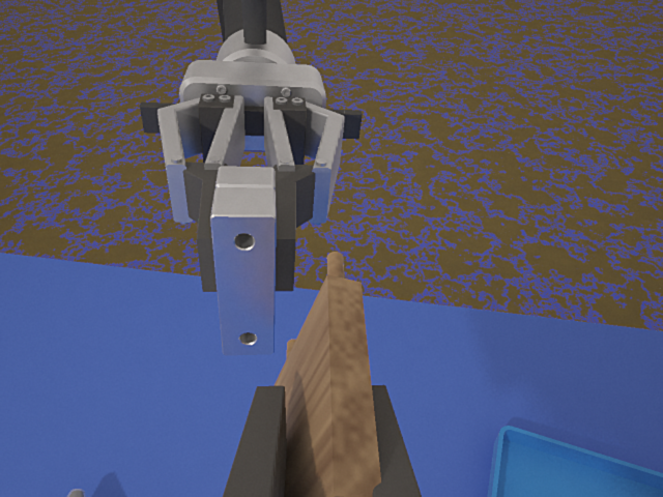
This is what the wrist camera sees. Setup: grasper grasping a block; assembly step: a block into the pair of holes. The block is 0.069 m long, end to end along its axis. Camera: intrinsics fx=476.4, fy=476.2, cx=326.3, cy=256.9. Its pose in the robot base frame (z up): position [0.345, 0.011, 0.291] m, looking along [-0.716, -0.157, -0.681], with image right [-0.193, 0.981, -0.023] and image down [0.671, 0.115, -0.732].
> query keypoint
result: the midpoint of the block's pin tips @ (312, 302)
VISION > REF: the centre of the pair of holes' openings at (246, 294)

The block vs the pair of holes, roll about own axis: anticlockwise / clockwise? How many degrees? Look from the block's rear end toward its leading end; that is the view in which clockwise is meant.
Clockwise, 14.4°
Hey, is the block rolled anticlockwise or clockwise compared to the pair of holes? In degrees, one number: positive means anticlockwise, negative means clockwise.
-14.4
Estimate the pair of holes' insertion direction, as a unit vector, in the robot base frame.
[-0.96, -0.29, -0.06]
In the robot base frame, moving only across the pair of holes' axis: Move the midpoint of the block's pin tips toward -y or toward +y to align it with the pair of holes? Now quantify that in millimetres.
-y, 20.2 mm
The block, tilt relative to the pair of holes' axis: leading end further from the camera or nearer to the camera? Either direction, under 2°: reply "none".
Nearer
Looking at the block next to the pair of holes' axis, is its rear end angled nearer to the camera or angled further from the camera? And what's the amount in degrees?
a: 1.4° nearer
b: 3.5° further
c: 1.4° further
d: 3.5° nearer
b
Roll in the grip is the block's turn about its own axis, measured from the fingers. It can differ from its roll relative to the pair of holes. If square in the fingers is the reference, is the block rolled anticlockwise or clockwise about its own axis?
Clockwise
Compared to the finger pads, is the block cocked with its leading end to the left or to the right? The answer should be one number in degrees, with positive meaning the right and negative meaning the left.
-0.3
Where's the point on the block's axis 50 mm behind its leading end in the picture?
(312, 456)
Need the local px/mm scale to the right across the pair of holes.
3.1
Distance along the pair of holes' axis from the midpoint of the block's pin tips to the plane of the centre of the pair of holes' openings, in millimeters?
4.7 mm
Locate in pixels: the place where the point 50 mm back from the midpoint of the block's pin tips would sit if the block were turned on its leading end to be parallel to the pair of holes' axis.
(328, 449)
